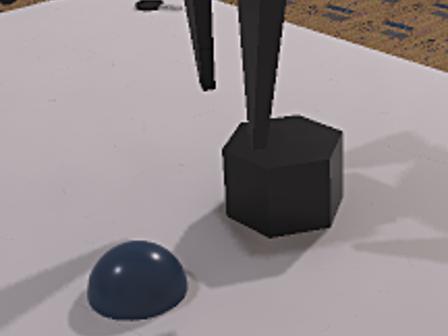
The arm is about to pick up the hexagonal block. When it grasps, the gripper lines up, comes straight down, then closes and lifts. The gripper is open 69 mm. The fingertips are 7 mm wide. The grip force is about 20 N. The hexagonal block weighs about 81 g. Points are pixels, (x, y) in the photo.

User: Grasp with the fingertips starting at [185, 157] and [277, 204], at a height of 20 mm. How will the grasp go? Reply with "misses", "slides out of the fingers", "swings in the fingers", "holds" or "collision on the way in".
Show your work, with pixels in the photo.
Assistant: Way in: clear.
The fingers overlap it by 17 mm from their tips.
They meet a corner or a slope.
That's too steep for friction to hold.
Answer: slides out of the fingers
